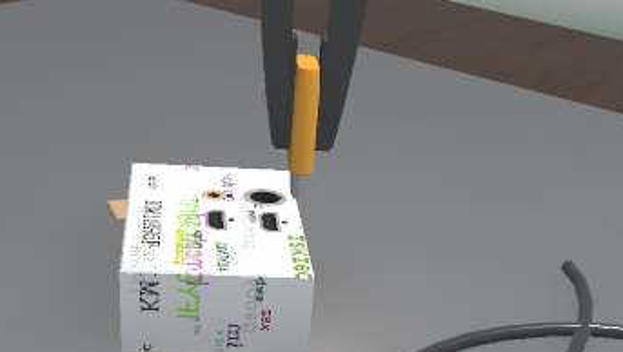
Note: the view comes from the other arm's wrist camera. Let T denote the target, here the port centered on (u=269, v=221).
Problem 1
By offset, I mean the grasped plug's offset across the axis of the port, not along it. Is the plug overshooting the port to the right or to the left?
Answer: right
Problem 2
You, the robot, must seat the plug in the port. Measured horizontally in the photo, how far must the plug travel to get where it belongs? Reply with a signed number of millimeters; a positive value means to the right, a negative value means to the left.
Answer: -8.6 mm
